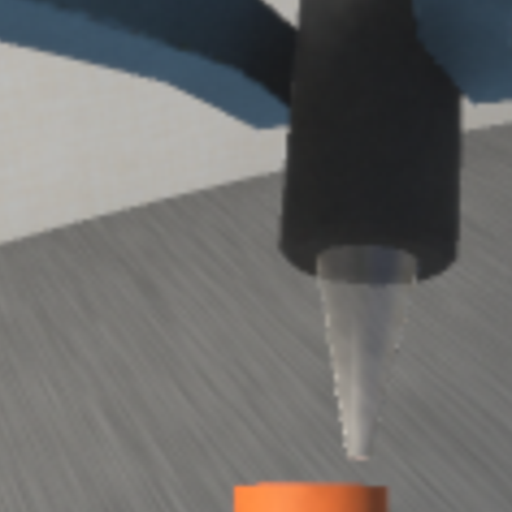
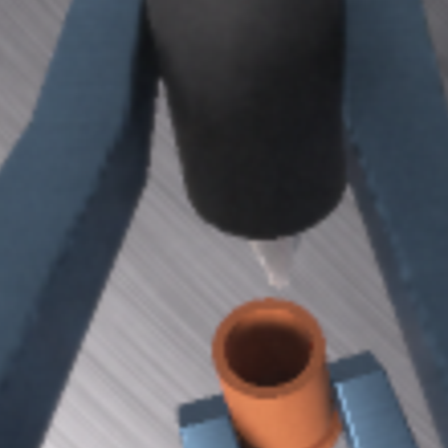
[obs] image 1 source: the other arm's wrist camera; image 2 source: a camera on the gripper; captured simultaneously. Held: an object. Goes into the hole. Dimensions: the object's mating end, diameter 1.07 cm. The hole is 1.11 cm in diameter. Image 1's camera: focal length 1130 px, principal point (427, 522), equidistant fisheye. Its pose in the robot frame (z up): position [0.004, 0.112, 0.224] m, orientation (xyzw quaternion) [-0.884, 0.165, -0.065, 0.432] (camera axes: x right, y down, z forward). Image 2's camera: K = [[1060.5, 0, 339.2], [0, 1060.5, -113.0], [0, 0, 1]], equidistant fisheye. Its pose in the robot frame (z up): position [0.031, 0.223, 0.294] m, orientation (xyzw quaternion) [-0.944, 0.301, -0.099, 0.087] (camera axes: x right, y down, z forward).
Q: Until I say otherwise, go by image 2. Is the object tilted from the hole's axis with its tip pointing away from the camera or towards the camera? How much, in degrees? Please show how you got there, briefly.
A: If it were straight, the object would be seen about 29° from end-on
It's seen about 34° from end-on
Its rear end leans 34 - 29 = 5° away from the camera, so its tip points towards the camera
Final answer: Towards, 5°

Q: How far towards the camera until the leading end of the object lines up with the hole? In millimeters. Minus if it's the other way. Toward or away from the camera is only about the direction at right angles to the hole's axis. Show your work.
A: Image 2: tip at (280, 281), hole at (268, 347)
Image 1: tip at (358, 457), hole at (310, 486)
Let g be the gap along the axis, d the offset away from image 2's camera, and s the offset to the right in image 2
s ≈ 3.2 mm
In image 2 it looks 7.9 mm out along the axis: 0.43 g + 0.9 d - 0.03 s = 7.9
In image 1 it looks 2.8 mm out along the axis: 1.0 g - 0.02 d = 2.8
Solving: g = 2.9 mm, d = 7.5 mm
Final answer: 7.5

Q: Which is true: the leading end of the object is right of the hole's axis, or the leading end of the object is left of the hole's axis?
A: Right

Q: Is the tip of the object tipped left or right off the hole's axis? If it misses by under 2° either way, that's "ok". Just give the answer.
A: ok
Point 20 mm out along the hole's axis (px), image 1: (312, 275)
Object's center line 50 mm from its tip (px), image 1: (381, 14)
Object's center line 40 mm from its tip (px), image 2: (251, 54)
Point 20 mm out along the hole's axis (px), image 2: (250, 272)
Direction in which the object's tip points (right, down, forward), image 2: [0.03, 0.82, 0.57]
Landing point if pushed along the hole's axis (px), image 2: (282, 292)
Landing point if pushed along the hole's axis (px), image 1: (358, 487)

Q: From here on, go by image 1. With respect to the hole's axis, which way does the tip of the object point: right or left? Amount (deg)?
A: Left, 2°

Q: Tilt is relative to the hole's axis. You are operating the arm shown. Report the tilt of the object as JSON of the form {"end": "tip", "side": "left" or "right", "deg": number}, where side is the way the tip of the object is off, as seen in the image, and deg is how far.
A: {"end": "tip", "side": "left", "deg": 2}
